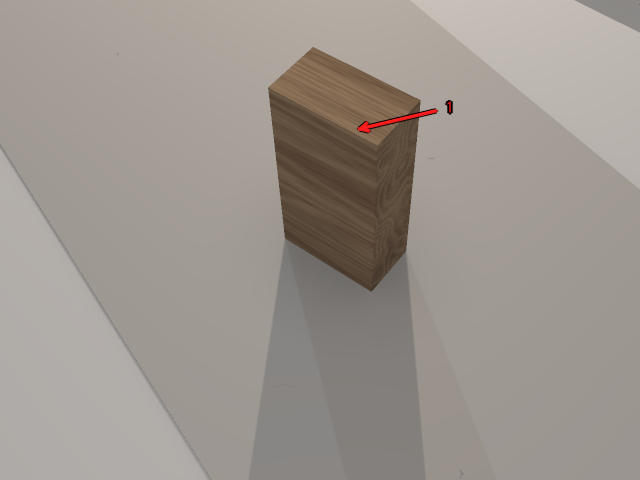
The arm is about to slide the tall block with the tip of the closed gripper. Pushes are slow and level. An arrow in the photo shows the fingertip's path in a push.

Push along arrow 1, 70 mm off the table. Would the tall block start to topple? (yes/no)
yes

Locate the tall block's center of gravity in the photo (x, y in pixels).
(344, 177)
